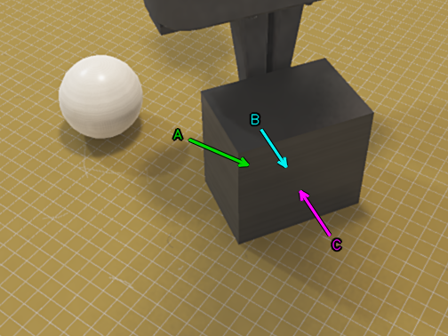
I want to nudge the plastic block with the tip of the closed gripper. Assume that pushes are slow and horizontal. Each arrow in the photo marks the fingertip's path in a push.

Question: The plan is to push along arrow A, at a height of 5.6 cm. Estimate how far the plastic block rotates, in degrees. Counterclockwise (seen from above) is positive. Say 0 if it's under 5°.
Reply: 23
